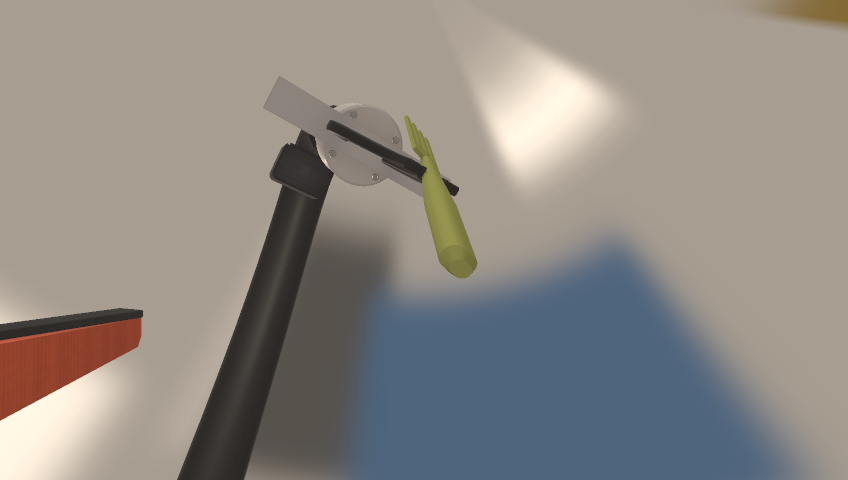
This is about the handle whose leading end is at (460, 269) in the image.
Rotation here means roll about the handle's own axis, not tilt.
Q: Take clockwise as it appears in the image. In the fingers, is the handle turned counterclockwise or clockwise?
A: clockwise
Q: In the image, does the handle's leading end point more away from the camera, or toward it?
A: toward
